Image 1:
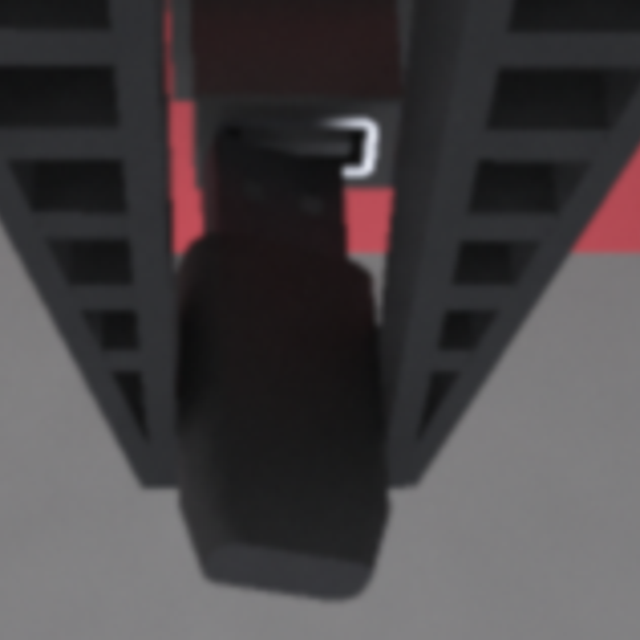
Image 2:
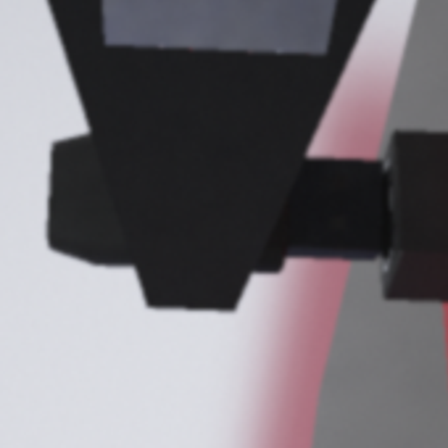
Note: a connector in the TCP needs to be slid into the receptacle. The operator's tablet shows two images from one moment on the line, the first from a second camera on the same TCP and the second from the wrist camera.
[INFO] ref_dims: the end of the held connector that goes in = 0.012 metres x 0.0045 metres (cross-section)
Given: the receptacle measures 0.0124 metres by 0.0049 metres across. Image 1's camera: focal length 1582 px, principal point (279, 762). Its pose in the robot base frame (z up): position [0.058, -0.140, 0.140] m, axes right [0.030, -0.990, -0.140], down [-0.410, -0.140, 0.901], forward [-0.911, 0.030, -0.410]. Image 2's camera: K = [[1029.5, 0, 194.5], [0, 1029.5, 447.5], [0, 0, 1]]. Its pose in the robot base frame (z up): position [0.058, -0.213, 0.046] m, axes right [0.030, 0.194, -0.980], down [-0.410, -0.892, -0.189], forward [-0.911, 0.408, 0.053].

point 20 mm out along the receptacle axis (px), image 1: (303, 332)
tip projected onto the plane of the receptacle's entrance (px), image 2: (382, 211)

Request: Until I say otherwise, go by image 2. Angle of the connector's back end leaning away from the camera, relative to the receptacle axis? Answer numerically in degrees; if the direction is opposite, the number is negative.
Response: -1
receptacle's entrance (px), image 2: (386, 215)
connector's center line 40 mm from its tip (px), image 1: (286, 555)
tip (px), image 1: (272, 166)

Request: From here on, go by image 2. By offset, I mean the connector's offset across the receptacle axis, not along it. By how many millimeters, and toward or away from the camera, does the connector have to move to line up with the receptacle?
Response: 2.7 mm toward the camera.

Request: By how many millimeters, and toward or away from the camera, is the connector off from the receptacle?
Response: 2.7 mm away from the camera.
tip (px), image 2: (380, 211)
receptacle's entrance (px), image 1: (295, 147)

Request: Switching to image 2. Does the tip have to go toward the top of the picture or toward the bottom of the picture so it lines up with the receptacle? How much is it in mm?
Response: down, 0.5 mm
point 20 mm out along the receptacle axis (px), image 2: (226, 208)

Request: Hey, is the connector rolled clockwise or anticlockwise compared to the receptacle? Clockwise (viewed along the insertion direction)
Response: clockwise

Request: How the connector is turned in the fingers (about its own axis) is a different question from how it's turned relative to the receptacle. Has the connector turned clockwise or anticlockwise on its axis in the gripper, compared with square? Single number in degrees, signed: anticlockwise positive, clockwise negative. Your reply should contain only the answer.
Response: -17
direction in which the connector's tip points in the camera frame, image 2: [1.00, 0.04, 0.03]
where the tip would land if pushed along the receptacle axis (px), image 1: (272, 163)
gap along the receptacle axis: 0.4 mm
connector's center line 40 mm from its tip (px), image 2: (64, 196)
